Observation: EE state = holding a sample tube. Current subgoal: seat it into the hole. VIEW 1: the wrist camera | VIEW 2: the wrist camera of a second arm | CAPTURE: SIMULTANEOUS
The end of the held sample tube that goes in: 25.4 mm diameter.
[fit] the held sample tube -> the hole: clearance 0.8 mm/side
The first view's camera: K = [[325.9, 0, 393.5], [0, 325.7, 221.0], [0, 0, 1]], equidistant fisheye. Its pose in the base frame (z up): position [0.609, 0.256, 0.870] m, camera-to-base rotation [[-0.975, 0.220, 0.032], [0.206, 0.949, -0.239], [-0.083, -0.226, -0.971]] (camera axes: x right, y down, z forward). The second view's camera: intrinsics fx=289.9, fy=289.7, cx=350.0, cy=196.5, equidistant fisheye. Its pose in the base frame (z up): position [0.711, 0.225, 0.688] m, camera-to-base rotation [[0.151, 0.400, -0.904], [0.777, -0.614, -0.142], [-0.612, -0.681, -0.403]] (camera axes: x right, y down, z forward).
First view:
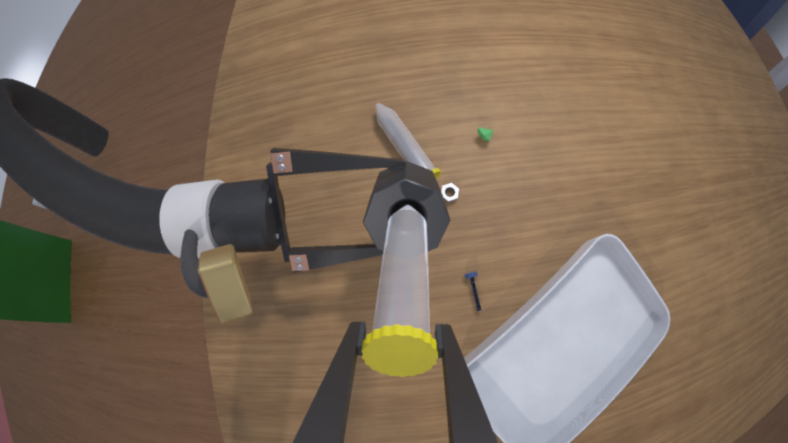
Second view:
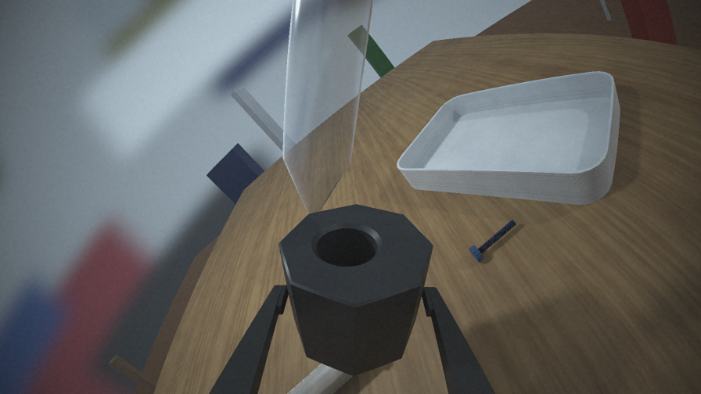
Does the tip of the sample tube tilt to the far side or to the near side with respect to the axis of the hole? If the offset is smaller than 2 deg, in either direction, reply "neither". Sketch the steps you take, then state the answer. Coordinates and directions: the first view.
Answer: Tip at (407,209)
50 mm back along its center line: (405,251)
If it were straight, that would be at (408,242)
The difference has a component of 9.5 px to the far side
At about 1.52 px/mm, that's 9.5 / 1.52 = 6.2 mm
Its tail end leans asin(6.2 / 50) = 7° that way, so its tip points to the near side
Final answer: Near side
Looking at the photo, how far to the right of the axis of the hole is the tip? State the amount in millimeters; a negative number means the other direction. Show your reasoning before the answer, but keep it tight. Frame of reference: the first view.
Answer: Tip at (407,209), hole at (407,217)
Gap along the axis ≈ 17.0 mm
Pushed straight in, it lands at (407,200)
Its miss has a component of 0.4 px right
Scale that way ≈ 1.31 px/mm
Offset = 0.4 / 1.31 = 0.3 mm
Final answer: 0.3
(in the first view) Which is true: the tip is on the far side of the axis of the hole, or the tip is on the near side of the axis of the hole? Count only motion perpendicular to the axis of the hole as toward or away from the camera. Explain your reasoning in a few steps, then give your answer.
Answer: The first view: tip at (407,209), hole at (407,217)
The second view: tip at (313,208), hole at (346,242)
Let g be the gap along the axis, d the offset away from the first view's camera, and s the offset to the right in the first view
s ≈ 0.3 mm
In the first view it looks -5.6 mm out along the axis: 0.4 g + 0.92 d = -5.6
In the second view it looks 14.0 mm out along the axis: 0.78 g - 0.04 d + 0.62 s = 14.0
Solving: g = 17.0 mm, d = -13.5 mm
Final answer: Near side
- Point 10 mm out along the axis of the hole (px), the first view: (407,222)
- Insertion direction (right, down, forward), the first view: [0.04, -0.41, 0.91]
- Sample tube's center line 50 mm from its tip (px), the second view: (323,84)
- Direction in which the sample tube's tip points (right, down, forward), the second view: [-0.12, 0.85, 0.52]
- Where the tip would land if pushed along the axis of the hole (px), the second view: (316,241)
